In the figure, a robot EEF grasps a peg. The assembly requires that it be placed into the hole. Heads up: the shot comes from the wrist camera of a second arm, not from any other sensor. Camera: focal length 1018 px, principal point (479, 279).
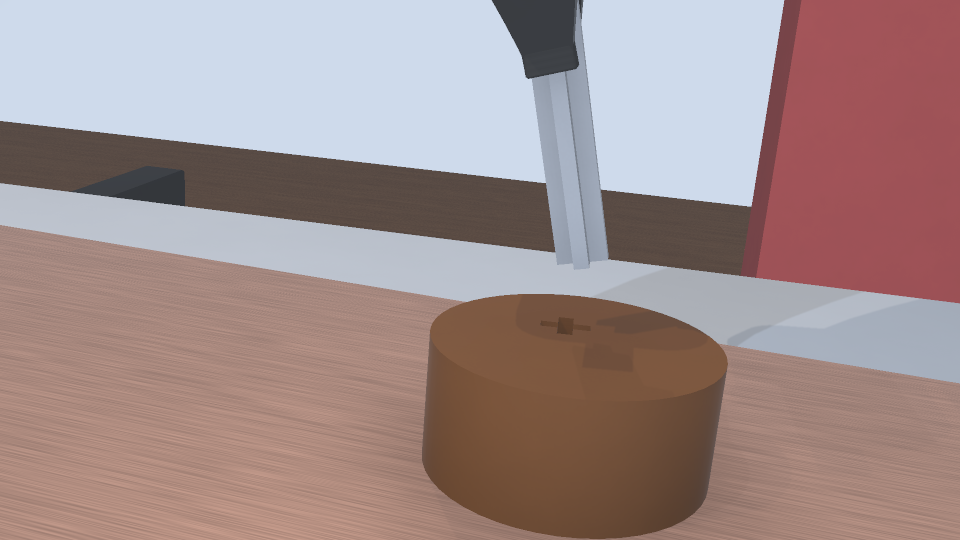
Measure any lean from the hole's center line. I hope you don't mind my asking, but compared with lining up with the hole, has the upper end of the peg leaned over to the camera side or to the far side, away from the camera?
Camera side
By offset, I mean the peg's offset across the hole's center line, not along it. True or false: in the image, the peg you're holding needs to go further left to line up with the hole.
True
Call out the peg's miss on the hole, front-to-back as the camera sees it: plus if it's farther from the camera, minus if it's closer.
-3.9 mm
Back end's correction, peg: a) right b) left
a
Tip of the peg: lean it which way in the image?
Left
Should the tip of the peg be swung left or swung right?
It should be swung left.
